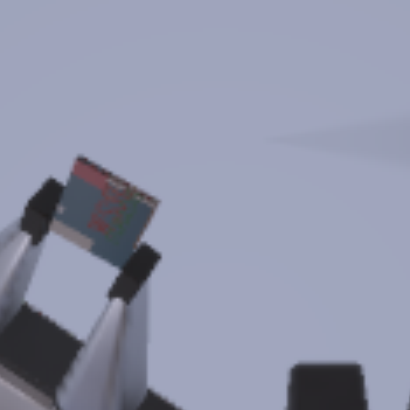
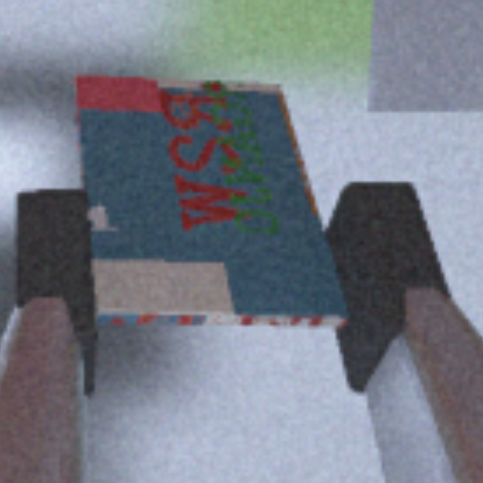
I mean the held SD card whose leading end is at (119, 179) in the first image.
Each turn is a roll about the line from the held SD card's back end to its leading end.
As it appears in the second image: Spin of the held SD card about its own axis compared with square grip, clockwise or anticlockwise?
Clockwise
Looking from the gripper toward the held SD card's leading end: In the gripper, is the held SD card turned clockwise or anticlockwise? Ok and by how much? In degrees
Clockwise, 6°
